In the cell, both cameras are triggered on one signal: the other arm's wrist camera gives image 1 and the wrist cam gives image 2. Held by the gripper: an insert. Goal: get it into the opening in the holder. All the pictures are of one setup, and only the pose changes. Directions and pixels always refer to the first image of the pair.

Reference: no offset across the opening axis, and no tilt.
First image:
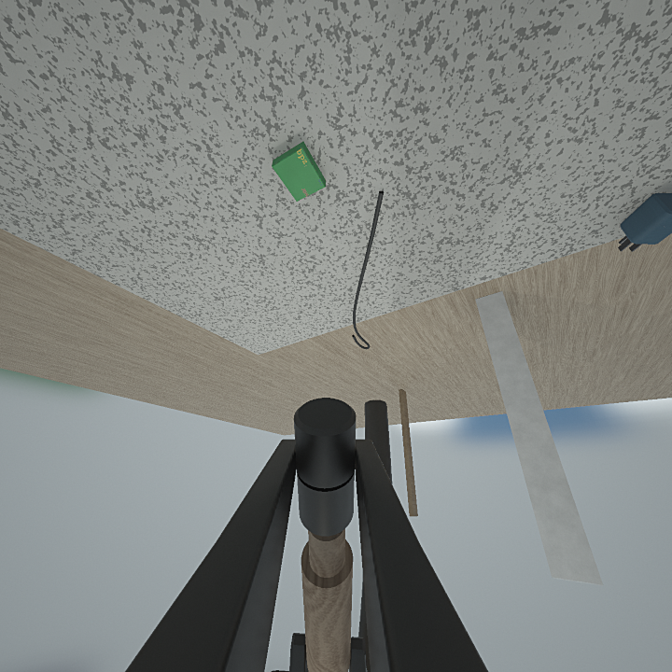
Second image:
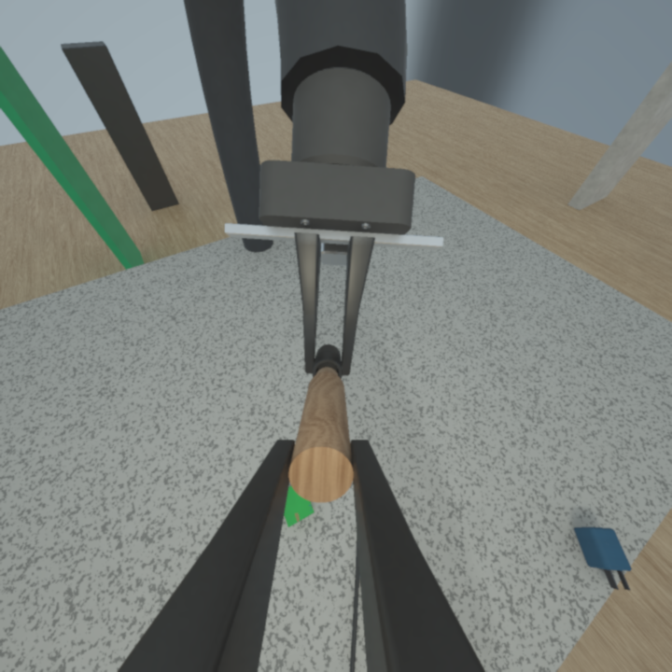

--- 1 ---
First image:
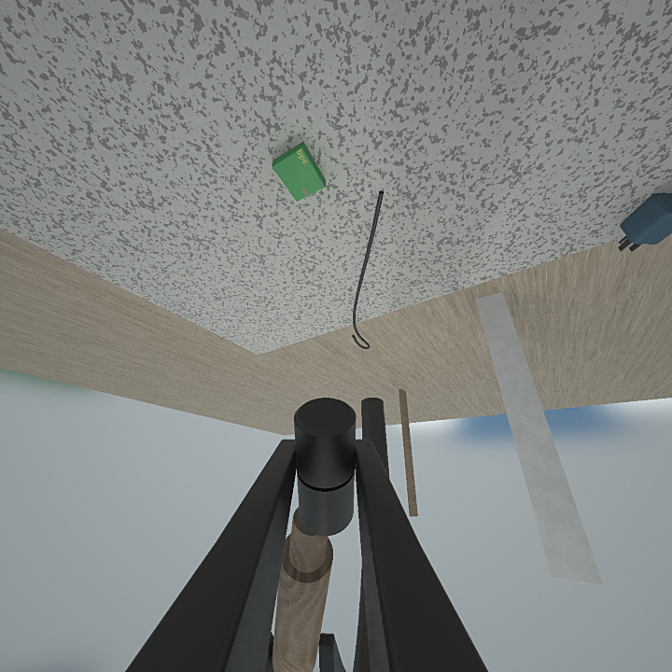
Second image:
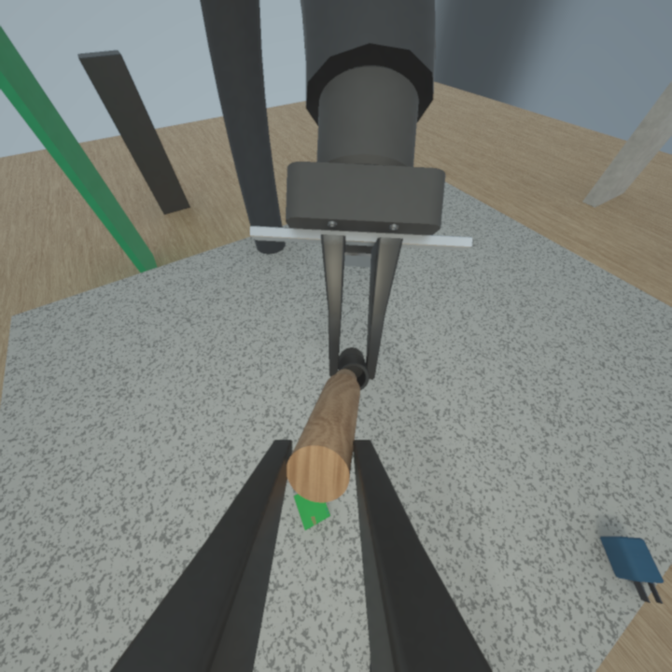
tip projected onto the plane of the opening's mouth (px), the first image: [311, 509]
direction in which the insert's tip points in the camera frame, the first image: [0.12, -0.94, -0.31]

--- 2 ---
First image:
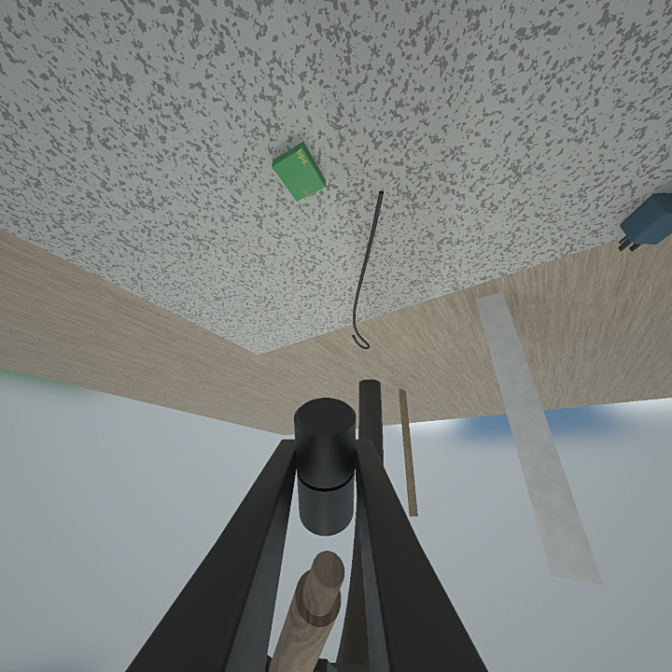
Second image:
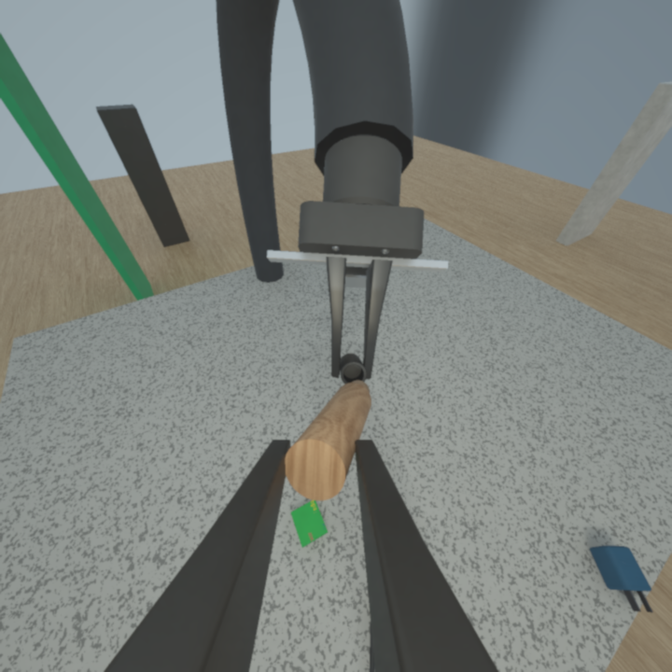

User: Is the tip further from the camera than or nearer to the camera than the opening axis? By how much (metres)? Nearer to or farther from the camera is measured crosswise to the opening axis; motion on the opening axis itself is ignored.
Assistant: further, 0.0017 m
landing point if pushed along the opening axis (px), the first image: [328, 504]
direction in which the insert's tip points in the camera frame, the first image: [0.26, -0.91, -0.32]
